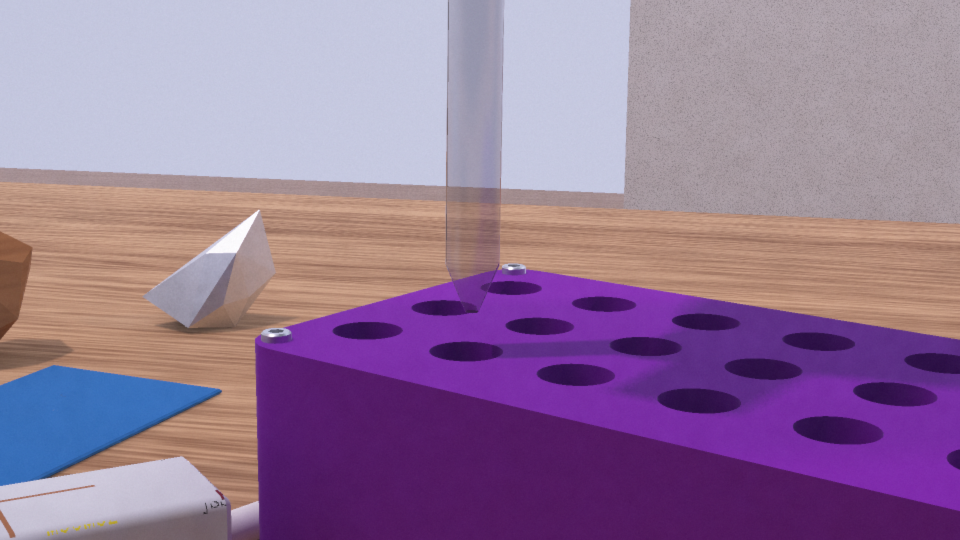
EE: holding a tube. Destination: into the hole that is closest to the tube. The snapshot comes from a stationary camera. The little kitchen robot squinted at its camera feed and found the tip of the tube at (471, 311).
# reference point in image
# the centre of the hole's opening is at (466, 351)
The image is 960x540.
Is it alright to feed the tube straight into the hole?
Yes. It's lined up and straight, so guide it straight in.
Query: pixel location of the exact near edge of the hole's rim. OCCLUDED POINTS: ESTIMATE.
(465, 361)
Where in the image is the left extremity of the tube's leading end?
(465, 311)
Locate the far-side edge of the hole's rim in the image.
(466, 341)
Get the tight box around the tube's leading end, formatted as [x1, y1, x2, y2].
[465, 309, 478, 313]
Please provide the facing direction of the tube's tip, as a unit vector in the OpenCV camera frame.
[-0.01, 0.98, 0.22]
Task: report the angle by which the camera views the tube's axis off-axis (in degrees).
76
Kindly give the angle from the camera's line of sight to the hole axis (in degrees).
75
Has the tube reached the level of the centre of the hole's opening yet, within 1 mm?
No
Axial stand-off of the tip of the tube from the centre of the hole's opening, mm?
7.7 mm
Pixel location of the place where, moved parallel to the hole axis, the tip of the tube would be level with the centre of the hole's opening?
(471, 352)
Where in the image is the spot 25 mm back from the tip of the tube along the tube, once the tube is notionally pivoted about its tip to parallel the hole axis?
(473, 176)
